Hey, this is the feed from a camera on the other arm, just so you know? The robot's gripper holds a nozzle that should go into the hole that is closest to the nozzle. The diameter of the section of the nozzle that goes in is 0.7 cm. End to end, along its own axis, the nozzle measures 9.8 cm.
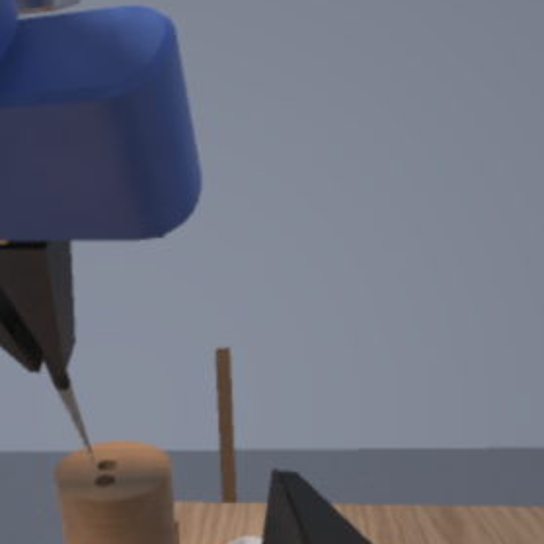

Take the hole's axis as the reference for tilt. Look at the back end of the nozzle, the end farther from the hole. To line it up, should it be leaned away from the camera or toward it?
Away
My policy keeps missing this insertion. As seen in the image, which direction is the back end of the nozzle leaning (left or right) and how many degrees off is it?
Left, 10 degrees
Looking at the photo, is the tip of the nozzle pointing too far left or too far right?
It's pointing too far right.
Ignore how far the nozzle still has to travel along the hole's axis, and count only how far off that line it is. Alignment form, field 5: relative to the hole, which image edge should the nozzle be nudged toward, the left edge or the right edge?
Right edge
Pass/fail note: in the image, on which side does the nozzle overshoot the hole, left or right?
Left
